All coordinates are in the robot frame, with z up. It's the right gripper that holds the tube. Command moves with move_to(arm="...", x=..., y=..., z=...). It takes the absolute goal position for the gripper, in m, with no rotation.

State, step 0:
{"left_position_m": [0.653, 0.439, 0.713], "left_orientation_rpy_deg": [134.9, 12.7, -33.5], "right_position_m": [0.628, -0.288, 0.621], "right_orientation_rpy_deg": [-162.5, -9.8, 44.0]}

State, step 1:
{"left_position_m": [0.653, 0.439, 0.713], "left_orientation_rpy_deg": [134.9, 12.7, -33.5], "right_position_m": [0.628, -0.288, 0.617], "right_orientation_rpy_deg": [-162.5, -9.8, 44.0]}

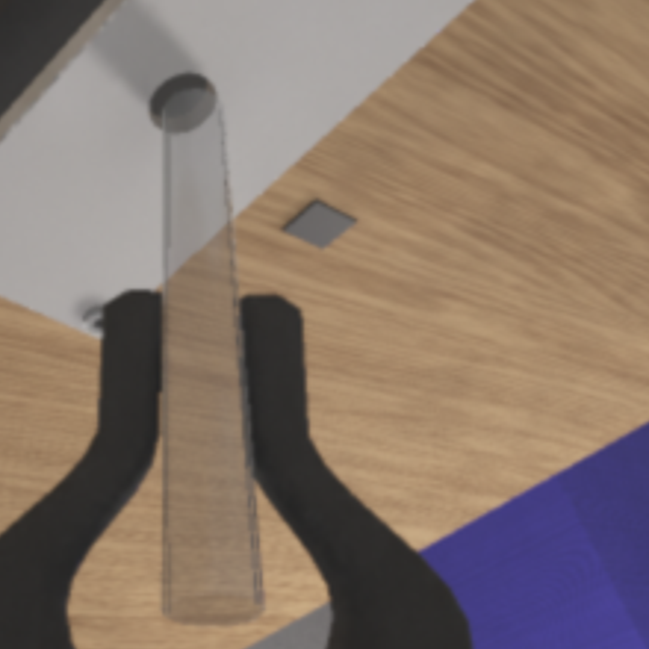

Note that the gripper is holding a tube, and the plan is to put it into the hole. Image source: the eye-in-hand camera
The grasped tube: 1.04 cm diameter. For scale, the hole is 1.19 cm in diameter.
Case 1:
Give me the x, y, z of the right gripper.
[0.628, -0.288, 0.617]
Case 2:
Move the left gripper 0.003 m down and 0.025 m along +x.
move_to(arm="left", x=0.678, y=0.439, z=0.710)
